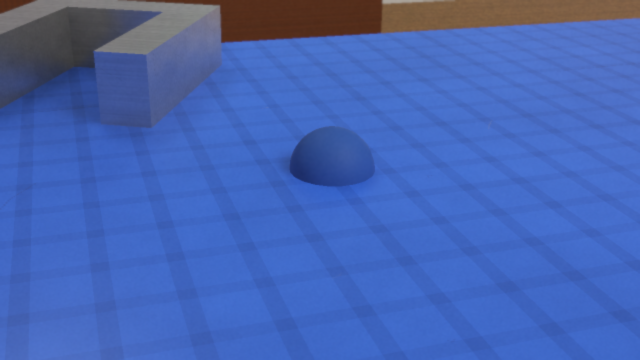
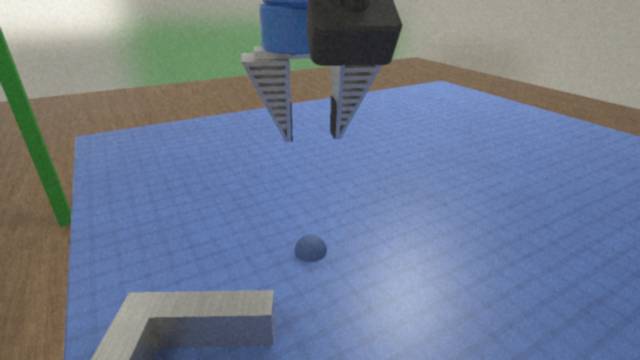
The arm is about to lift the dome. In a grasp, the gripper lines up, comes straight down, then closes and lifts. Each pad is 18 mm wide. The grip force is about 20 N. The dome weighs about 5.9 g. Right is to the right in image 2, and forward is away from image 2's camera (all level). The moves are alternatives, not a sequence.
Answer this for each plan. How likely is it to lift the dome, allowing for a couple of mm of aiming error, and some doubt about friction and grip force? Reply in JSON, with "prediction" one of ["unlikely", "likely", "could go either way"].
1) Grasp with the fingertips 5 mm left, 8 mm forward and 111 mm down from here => {"prediction": "unlikely"}
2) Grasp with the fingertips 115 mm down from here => {"prediction": "could go either way"}
